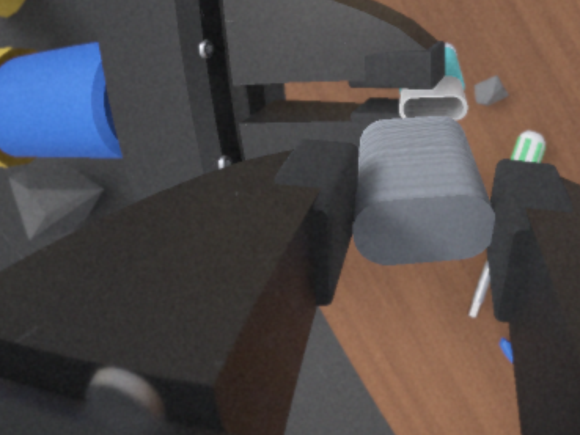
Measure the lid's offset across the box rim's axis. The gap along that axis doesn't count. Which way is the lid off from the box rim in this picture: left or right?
left
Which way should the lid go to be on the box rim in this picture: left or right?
right
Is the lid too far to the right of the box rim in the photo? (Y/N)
N
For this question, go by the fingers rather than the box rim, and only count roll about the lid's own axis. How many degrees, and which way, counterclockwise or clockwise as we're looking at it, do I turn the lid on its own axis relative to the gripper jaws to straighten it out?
8 degrees clockwise
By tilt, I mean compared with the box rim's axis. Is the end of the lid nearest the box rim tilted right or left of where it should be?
left
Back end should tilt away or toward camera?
toward
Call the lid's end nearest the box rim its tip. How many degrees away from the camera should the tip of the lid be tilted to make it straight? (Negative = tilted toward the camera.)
2°
